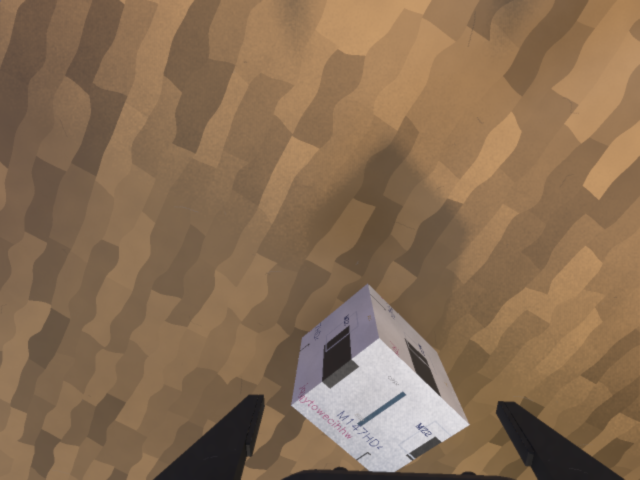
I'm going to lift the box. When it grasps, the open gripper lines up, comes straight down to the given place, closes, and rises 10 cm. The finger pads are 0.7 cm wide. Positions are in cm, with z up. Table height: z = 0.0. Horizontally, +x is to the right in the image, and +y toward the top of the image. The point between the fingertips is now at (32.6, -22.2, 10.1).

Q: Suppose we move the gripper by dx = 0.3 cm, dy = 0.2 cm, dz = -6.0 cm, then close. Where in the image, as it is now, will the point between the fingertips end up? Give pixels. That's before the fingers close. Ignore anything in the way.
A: (372, 321)

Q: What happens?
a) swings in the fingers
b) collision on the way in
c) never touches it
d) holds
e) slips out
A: e
